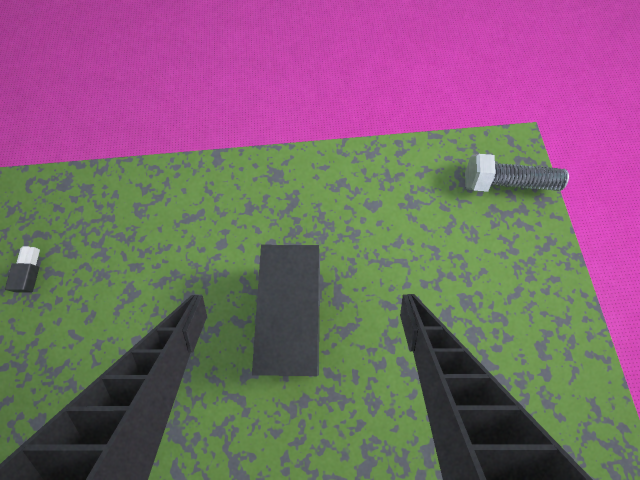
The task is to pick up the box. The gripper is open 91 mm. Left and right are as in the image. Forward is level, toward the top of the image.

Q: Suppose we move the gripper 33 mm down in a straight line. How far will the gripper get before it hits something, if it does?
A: All the way
